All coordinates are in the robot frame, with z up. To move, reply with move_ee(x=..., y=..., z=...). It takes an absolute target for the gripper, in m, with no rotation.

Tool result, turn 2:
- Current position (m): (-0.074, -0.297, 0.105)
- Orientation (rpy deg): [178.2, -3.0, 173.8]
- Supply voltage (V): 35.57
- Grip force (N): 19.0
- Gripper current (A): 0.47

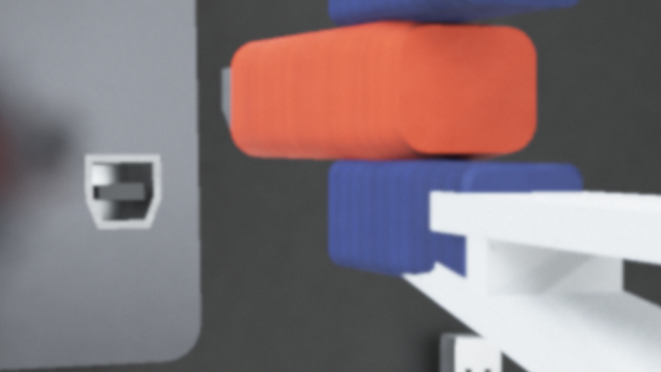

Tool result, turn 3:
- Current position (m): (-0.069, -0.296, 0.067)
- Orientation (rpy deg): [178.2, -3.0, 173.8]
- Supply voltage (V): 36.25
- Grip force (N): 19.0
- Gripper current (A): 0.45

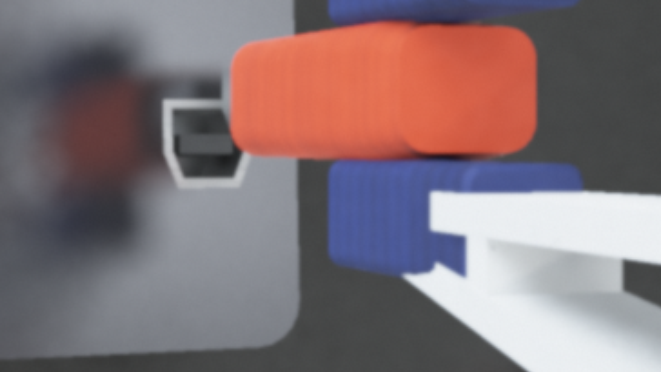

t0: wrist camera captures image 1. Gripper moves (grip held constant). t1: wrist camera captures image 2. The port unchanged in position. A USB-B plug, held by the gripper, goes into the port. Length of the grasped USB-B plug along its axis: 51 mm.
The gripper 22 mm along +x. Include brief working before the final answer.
Now at (-0.069, -0.296, 0.067)
Move by (0.022, 0.000, 0.000)
x: -0.069 + 0.022 = -0.047
y: -0.296 + 0.000 = -0.296
z: 0.067 + 0.000 = 0.067
Answer: move_ee(x=-0.047, y=-0.296, z=0.067)
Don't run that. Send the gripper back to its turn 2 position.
move_ee(x=-0.074, y=-0.297, z=0.105)
